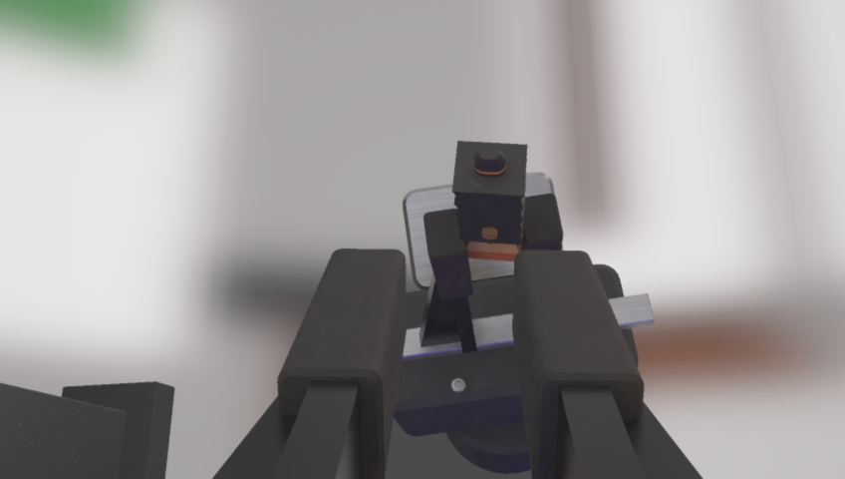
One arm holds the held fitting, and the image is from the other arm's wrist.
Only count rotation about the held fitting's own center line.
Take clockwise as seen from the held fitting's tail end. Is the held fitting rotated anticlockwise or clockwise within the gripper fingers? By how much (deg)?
13° anticlockwise
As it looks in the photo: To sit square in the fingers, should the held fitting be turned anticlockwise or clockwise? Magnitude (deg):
13° anticlockwise
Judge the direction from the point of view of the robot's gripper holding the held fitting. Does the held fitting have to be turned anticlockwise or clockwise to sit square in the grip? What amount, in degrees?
13° clockwise
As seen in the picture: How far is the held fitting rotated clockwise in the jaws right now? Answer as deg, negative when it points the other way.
13
